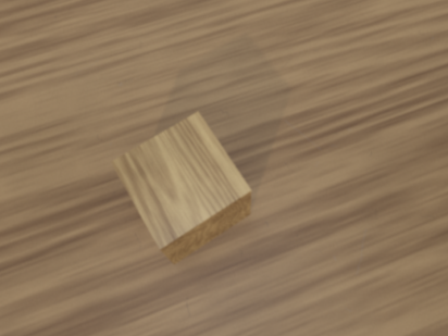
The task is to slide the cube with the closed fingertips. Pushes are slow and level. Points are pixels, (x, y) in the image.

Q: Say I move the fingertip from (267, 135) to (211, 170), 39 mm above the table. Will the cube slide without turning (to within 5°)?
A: Yes

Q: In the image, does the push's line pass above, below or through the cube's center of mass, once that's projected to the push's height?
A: Through it

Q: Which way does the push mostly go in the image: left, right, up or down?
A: left
